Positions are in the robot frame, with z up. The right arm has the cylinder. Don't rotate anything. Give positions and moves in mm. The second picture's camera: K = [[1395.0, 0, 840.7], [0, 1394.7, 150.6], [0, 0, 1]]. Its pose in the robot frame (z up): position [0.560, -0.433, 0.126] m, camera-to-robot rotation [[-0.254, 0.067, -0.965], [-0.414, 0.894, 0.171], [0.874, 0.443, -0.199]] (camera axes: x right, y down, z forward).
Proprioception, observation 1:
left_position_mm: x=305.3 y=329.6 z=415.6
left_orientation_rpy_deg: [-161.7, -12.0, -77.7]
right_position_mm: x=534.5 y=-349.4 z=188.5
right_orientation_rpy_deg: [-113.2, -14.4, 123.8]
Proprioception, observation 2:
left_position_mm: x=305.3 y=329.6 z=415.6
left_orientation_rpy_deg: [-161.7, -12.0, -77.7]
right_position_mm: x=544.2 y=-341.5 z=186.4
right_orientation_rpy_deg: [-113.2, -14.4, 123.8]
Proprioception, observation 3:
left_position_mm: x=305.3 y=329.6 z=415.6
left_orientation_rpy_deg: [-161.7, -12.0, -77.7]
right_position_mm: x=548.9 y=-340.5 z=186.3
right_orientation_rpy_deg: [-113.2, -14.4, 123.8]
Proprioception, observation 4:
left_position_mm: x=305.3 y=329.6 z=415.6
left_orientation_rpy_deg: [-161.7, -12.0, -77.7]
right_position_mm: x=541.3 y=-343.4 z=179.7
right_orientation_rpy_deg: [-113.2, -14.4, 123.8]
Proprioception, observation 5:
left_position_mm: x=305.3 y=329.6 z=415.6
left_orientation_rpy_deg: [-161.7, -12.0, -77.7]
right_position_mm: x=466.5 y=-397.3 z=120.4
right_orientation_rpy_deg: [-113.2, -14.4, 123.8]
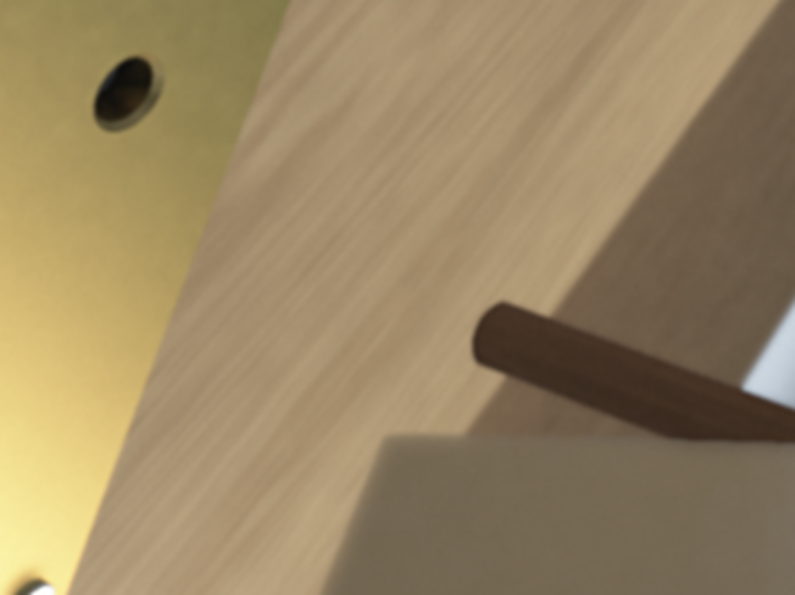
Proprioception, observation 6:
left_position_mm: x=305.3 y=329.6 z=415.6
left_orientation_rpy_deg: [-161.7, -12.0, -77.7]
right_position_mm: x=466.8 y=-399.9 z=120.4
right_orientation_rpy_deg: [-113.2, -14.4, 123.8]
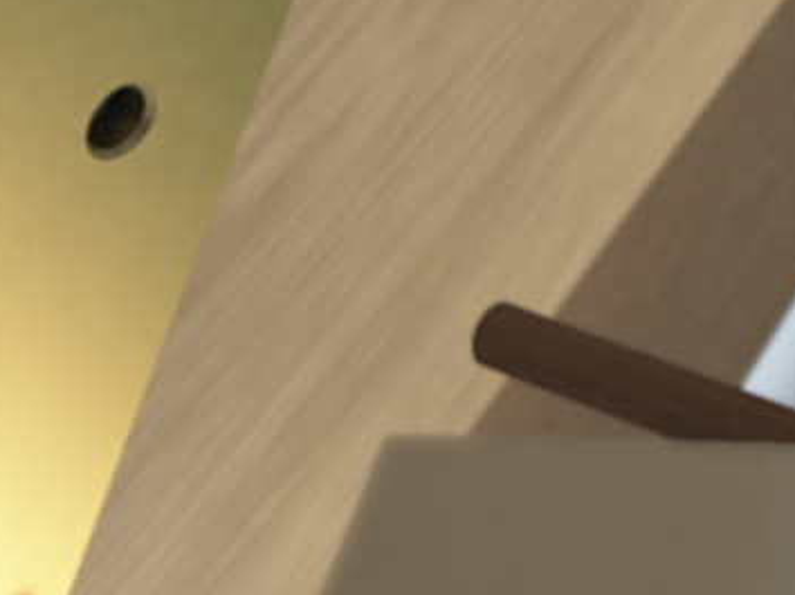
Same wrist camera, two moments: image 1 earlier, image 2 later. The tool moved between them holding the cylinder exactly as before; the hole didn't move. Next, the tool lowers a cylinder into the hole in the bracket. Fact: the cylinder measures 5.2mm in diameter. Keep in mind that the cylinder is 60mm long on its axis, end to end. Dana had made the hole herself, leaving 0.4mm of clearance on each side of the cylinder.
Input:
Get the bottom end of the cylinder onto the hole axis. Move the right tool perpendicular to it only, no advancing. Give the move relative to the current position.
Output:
x=0.0 y=-0.1 z=0.0

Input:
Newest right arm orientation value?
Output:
[-113.2, -14.4, 123.8]

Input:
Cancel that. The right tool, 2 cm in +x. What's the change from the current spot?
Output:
x=20.0 y=0.0 z=0.0

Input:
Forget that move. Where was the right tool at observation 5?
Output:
x=466.5 y=-397.3 z=120.4
